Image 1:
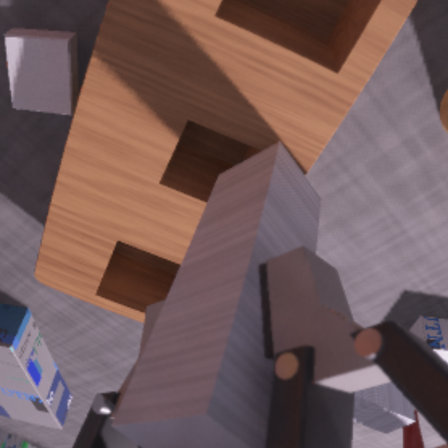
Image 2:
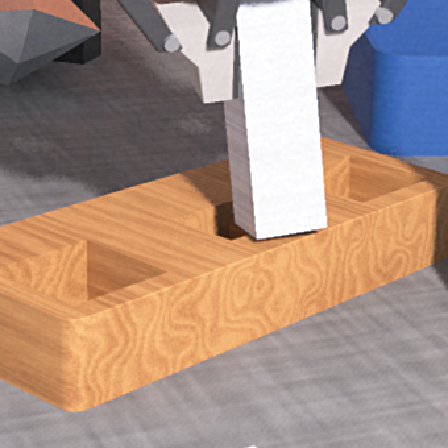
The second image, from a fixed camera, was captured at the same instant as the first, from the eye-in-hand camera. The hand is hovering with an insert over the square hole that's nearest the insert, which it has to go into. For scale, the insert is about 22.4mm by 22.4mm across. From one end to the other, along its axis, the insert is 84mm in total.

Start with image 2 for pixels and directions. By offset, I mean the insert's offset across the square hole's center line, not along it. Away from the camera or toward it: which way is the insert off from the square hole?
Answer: toward

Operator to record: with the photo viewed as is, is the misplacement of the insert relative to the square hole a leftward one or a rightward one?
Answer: Rightward

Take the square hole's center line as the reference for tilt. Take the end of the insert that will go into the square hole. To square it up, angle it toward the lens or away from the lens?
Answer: Away from the lens

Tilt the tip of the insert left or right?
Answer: Left

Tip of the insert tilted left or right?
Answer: Right
